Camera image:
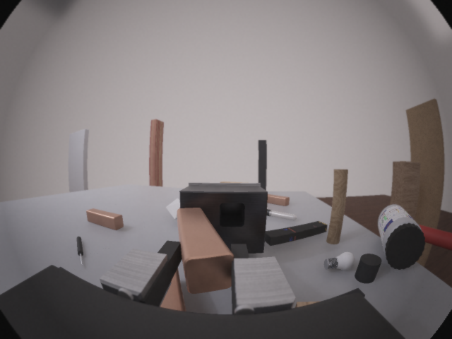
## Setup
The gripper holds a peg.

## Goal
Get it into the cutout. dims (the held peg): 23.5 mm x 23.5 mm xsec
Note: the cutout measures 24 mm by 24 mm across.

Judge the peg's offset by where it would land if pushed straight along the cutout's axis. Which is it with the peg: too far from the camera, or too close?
Too far from the camera, 15.0 mm.

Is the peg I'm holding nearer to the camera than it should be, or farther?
It's farther than it should be.

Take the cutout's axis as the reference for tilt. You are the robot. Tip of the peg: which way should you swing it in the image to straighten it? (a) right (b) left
a

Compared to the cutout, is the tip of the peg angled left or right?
Left.

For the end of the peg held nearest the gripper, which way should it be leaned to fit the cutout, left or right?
left

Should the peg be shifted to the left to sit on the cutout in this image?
No

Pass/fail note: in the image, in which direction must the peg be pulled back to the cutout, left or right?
Right
